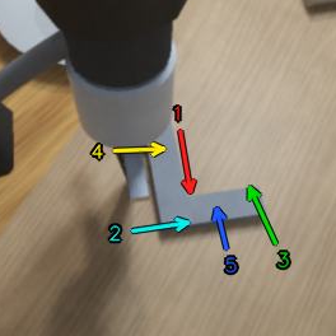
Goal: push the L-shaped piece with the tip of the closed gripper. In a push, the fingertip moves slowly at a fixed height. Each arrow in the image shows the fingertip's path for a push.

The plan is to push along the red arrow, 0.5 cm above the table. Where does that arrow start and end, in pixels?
From [180, 131] to [190, 191]

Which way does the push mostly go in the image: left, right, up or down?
down

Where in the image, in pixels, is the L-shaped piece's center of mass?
[188, 186]

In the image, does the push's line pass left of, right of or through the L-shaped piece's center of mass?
Through it

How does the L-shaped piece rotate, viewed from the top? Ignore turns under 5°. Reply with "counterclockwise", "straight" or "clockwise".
straight
